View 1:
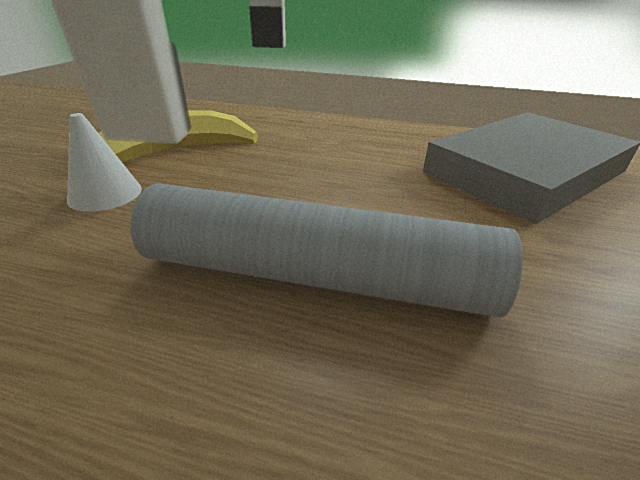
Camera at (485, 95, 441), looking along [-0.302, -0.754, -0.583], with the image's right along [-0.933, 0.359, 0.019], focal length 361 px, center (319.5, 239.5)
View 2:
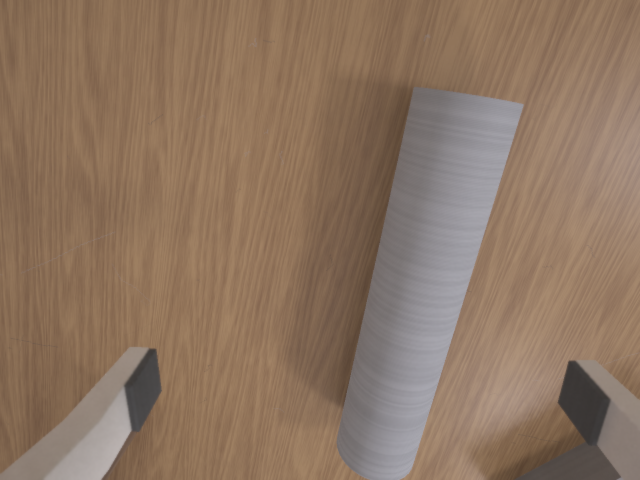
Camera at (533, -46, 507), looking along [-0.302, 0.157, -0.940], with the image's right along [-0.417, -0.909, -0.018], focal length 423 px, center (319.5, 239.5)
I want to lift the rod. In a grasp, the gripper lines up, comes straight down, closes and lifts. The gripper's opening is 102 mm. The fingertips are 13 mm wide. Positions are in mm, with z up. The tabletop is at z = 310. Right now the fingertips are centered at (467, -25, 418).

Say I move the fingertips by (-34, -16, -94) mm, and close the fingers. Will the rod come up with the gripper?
Yes
